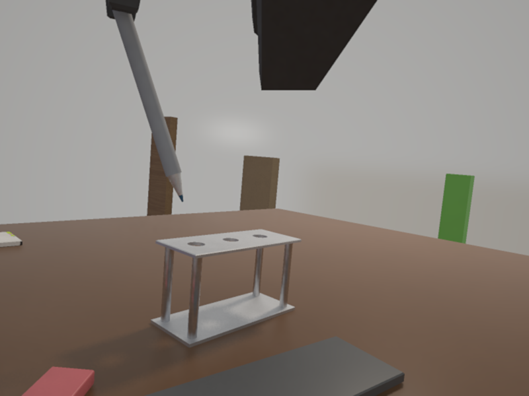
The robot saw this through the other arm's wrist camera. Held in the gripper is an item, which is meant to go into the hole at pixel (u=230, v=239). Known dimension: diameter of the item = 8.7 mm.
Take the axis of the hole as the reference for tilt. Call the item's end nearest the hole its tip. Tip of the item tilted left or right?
Right
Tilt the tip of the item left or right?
Left
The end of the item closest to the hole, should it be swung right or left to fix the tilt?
It should be swung left.
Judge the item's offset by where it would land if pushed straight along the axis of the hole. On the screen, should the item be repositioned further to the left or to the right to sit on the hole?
It should be repositioned further to the right.
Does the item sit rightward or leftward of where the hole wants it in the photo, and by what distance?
Leftward, 28.3 mm
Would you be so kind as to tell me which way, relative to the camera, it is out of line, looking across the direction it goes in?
Toward the camera
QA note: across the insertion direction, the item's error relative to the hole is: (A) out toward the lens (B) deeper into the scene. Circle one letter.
A
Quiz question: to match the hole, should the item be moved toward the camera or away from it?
Away from it
